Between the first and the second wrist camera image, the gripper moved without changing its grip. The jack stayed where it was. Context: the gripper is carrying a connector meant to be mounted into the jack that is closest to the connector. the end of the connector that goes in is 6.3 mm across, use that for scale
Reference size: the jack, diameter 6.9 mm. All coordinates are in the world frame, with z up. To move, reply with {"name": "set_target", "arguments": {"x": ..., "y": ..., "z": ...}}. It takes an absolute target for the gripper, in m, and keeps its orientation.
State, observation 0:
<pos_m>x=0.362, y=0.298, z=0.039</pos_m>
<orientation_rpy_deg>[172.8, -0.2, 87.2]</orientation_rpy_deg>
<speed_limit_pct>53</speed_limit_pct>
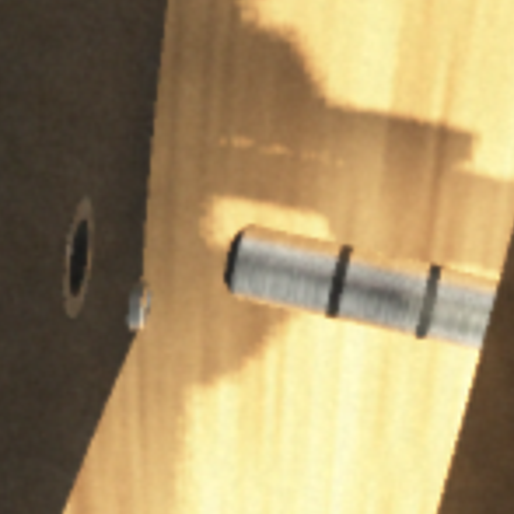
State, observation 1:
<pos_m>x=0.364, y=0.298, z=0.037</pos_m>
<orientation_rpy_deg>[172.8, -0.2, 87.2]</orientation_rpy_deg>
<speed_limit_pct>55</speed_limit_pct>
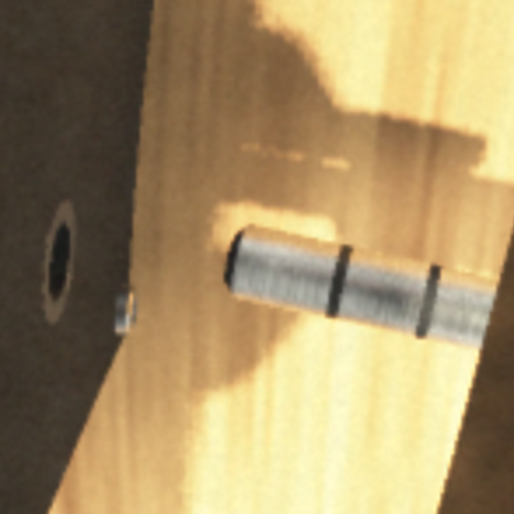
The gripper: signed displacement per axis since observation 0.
x=0.002, y=0.000, z=-0.002
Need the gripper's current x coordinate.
0.364 m
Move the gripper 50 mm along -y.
{"name": "set_target", "arguments": {"x": 0.364, "y": 0.248, "z": 0.037}}
